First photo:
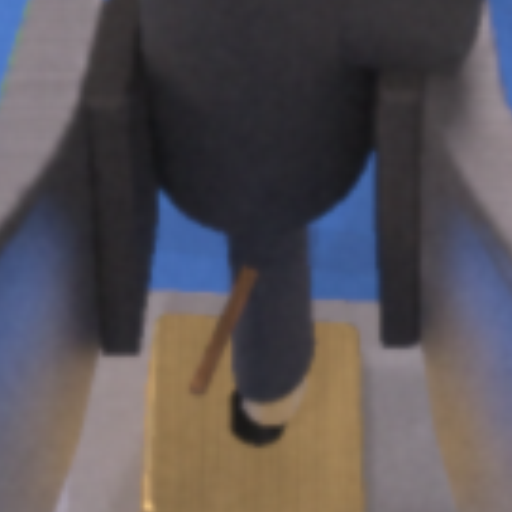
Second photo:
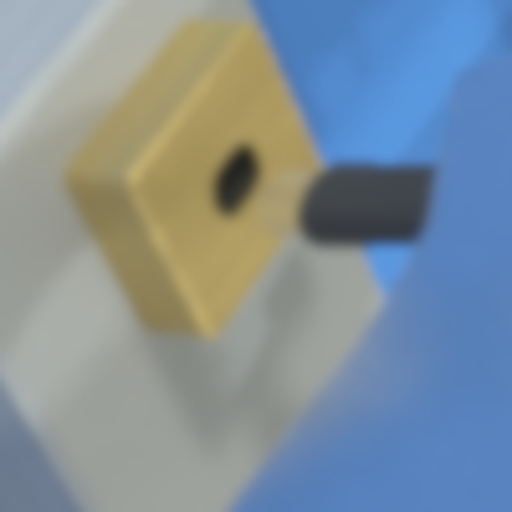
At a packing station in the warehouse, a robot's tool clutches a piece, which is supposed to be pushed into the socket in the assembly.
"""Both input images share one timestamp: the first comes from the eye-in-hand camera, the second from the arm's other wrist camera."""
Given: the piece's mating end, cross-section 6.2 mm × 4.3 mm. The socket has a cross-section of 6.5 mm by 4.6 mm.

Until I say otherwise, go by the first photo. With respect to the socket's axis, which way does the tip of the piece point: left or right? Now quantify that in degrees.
right, 8°
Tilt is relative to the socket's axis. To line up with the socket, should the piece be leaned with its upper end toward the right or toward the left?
Its upper end should be leaned toward the right.
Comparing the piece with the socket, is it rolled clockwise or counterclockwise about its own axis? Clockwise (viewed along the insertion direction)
clockwise
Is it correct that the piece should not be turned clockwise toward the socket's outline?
Yes
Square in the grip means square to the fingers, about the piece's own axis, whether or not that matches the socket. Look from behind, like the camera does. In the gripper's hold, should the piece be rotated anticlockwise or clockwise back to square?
It should be rotated anticlockwise by 19 degrees.
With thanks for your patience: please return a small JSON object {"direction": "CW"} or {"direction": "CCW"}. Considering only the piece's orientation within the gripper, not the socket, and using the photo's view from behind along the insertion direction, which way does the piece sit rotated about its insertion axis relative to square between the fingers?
{"direction": "CW"}
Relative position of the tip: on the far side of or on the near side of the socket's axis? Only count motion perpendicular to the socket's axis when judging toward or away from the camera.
near side
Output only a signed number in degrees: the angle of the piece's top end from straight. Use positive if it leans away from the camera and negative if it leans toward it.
-5
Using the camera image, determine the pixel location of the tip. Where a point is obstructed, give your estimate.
(276, 392)
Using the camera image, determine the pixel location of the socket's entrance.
(257, 412)
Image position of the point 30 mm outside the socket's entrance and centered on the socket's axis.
(306, 175)
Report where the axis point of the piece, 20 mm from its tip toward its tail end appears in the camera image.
(268, 248)
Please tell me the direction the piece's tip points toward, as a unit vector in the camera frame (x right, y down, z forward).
[-0.07, 0.67, 0.74]
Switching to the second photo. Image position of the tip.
(282, 203)
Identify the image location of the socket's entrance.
(236, 180)
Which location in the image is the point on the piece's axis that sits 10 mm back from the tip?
(381, 204)
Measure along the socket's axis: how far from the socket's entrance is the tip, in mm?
4.5 mm
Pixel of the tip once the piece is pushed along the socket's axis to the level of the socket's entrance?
(234, 198)
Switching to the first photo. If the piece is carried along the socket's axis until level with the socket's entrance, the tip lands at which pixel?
(269, 424)
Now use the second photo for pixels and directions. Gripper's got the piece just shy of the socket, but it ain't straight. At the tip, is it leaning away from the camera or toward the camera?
Away
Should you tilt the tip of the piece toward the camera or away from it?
toward
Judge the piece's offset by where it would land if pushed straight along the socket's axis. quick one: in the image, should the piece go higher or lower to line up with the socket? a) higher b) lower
a
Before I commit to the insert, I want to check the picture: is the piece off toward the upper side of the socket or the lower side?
It's off toward the lower side in the picture.
